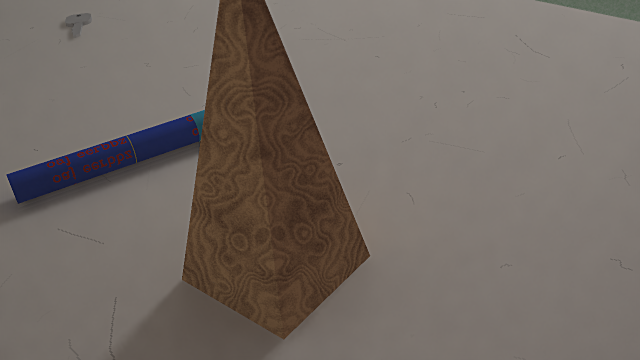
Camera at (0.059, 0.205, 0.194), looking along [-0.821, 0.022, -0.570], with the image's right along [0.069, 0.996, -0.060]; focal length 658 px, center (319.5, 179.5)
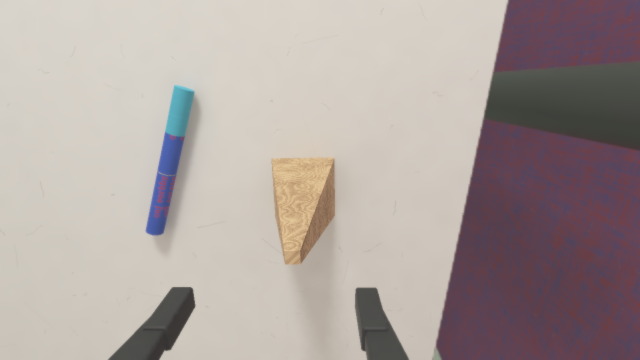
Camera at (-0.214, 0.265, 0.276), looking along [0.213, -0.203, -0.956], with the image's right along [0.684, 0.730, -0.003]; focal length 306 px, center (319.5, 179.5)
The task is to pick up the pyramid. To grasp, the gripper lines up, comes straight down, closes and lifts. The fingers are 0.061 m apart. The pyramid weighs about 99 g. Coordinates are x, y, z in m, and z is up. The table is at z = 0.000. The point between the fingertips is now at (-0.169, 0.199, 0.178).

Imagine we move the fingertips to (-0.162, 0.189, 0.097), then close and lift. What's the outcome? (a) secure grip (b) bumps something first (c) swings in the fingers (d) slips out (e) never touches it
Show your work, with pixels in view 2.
Open fingertips: (241, 230) and (336, 231)
Their height above the table: 0.097 m
Way in: clear.
The fingers overlap it by 0.026 m from their tips.
Width at the pads: 0.019 m
Once gripped, the pads press on it about 10° from head-on.
Weight: about 99 g
Center of mass: (301, 201), 0.004 m horizontally from the middle of where it's gripped
The pads can hold that.
Answer: a
